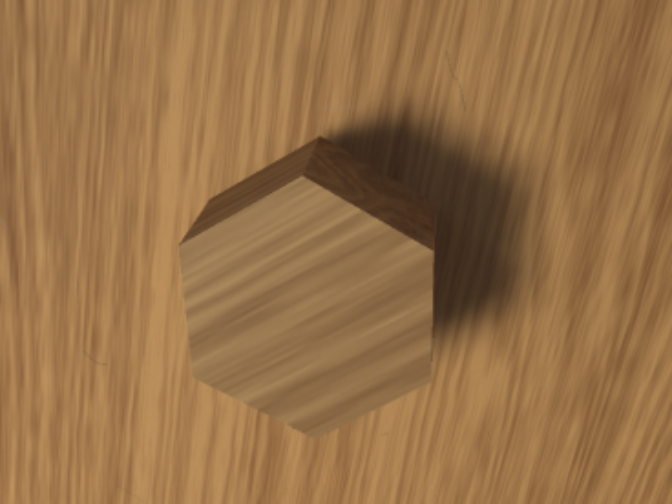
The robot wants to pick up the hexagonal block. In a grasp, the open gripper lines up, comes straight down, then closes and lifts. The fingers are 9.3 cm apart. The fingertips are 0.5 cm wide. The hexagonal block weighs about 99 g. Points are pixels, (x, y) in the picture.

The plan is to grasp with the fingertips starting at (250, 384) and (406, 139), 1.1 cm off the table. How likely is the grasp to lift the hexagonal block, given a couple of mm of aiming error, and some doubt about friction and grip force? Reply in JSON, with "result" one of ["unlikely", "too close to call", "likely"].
{"result": "likely"}
